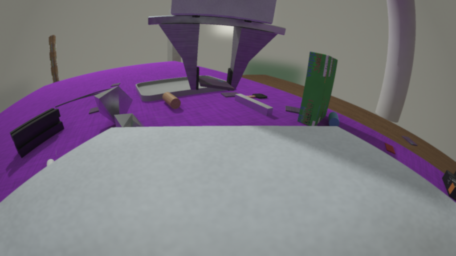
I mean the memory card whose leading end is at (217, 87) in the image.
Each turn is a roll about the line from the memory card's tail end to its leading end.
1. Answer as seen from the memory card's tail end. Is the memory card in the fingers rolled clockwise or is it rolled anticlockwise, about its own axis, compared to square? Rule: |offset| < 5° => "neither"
Anticlockwise
